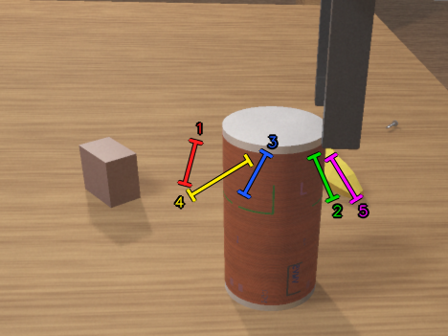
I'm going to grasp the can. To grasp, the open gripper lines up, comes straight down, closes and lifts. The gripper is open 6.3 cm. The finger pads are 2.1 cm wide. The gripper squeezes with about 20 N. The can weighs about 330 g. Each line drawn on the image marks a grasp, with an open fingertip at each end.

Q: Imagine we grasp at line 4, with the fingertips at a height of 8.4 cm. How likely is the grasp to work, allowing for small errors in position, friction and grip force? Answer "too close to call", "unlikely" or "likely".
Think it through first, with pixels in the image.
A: Open fingertips: (191, 195) and (248, 160)
Way in: a finger hits the can at (262, 112).
Answer: unlikely
